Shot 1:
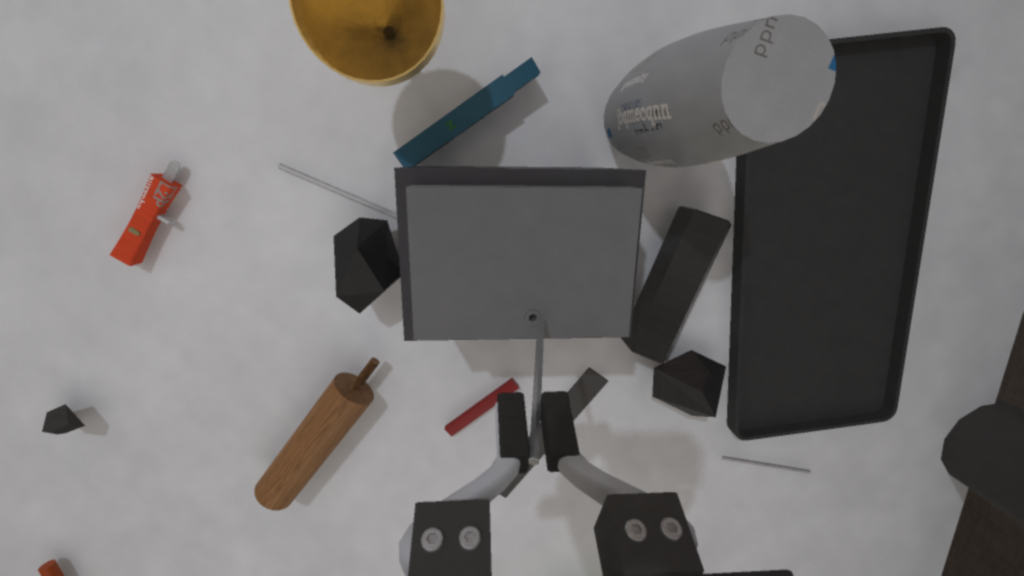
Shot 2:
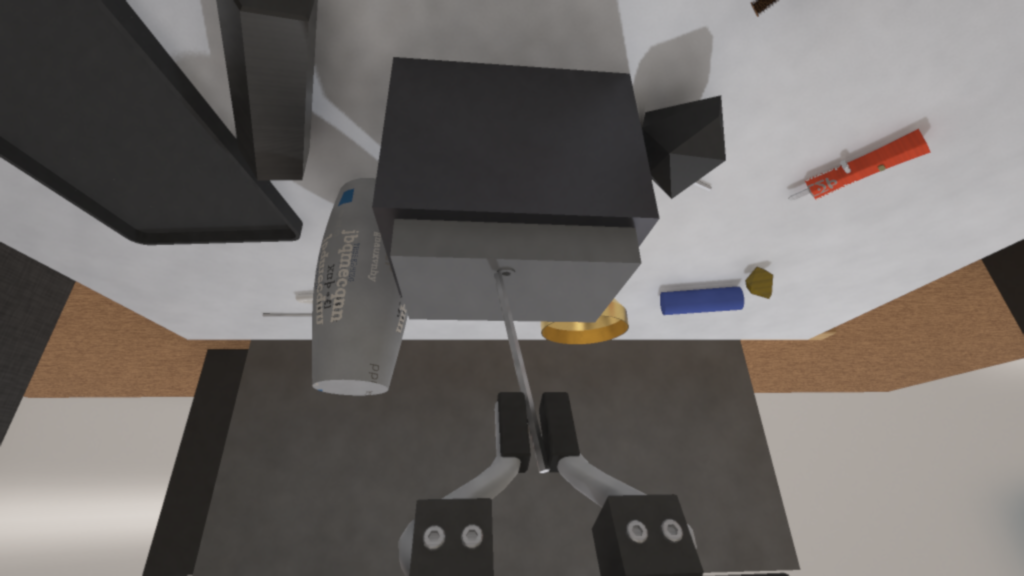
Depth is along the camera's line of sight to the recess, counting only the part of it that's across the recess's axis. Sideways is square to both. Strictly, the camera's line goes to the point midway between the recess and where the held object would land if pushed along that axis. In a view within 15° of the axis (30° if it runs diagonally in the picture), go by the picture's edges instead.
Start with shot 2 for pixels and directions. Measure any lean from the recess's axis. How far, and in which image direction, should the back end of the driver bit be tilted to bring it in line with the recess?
10° to the left
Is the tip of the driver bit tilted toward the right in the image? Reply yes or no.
no
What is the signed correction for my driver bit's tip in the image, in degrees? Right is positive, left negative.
10°
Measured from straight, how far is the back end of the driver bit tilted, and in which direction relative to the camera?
12°, toward the camera
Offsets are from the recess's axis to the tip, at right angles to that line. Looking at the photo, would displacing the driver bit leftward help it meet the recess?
No
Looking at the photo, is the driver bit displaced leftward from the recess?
Yes
